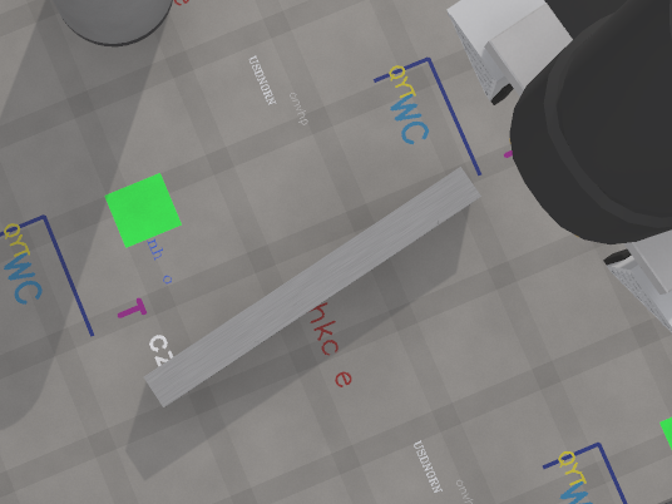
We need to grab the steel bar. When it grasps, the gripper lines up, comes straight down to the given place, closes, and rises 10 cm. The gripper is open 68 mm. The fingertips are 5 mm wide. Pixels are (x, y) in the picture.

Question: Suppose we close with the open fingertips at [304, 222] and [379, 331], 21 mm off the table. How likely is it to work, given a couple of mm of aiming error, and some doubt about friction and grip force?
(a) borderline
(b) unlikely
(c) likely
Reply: a
